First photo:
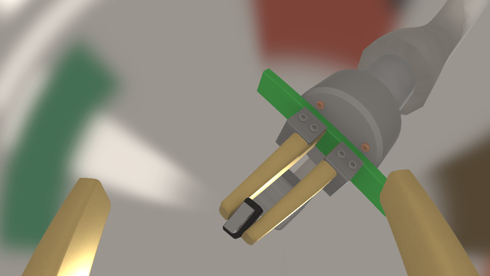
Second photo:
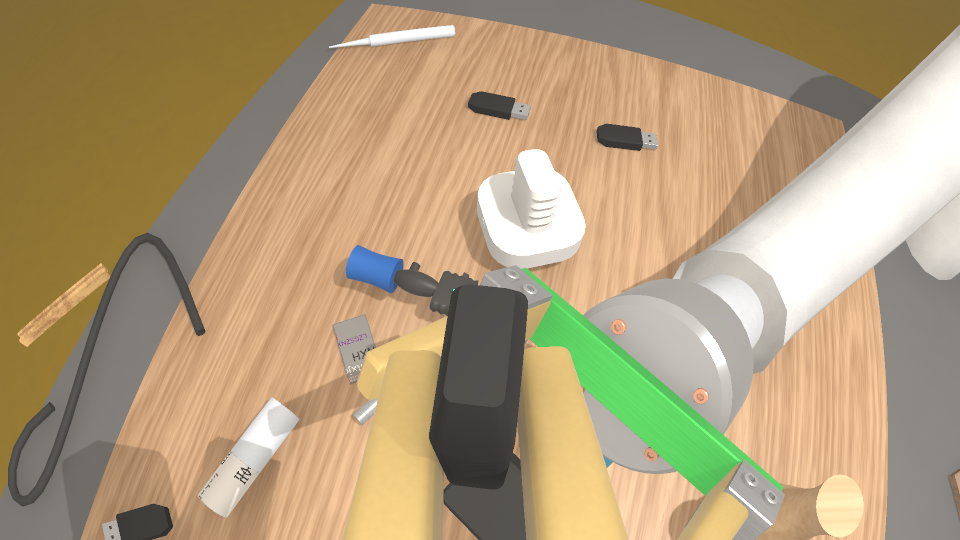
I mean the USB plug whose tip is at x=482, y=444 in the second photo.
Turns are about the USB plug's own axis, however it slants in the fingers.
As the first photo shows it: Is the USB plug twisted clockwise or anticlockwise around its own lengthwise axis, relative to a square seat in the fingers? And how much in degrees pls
anticlockwise, 8°
